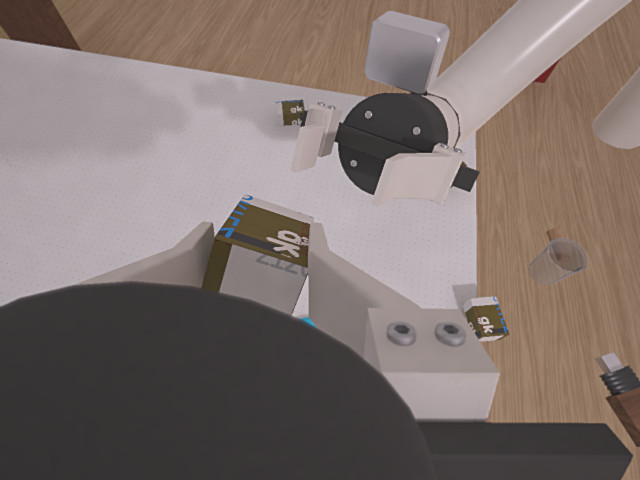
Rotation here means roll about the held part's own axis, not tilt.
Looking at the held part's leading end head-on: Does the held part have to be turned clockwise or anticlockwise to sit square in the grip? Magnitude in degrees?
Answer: clockwise, 19°
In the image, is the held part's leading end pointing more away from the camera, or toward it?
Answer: away
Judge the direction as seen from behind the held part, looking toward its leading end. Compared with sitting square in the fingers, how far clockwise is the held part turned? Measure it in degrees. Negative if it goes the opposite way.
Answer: 19
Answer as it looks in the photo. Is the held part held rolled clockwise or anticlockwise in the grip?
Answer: clockwise
